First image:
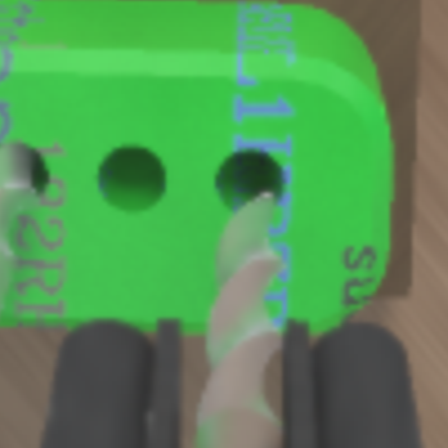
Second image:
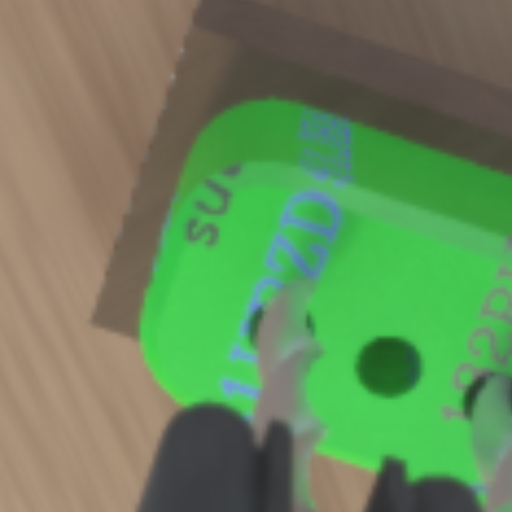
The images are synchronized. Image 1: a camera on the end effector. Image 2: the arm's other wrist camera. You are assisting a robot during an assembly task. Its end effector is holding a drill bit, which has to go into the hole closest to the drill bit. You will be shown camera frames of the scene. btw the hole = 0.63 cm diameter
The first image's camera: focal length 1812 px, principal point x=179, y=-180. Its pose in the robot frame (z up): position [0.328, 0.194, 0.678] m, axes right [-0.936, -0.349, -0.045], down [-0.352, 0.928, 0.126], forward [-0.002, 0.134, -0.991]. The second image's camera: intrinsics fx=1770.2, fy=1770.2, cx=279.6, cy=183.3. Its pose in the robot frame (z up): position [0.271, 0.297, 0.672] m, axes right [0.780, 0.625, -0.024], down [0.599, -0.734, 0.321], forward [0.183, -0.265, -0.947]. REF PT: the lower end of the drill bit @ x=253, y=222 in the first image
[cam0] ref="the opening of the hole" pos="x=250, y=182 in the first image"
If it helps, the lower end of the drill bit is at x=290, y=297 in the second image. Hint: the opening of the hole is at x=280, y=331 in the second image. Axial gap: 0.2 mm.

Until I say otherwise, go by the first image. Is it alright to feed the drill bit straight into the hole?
No. Shift the drill bit 0.36 cm toward the camera. Then guide it straight in.
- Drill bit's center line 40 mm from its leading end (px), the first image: x=240, y=424
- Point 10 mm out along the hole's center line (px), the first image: x=249, y=221
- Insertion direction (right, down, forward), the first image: [0.05, -0.13, 0.99]
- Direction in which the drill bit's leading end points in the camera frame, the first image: [0.06, -0.13, 0.99]
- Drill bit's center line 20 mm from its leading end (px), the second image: x=289, y=391
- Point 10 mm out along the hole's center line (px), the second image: x=278, y=376
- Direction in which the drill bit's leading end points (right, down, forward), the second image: [0.01, -0.32, 0.95]
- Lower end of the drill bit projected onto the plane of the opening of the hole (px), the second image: x=290, y=296
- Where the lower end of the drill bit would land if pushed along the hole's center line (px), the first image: x=253, y=221
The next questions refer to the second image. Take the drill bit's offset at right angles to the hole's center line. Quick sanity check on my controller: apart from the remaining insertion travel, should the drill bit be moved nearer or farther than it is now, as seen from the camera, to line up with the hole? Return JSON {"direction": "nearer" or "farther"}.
{"direction": "farther"}
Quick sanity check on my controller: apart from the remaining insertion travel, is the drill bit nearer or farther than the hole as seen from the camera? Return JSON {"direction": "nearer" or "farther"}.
{"direction": "nearer"}
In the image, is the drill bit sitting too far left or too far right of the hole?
Right
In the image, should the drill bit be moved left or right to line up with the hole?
Left
